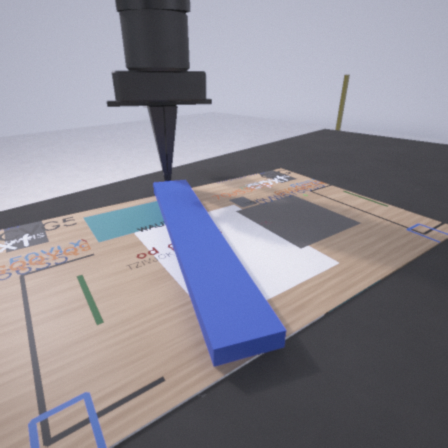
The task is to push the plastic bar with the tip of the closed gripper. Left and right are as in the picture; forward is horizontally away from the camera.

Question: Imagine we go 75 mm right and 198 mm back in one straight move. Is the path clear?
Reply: No
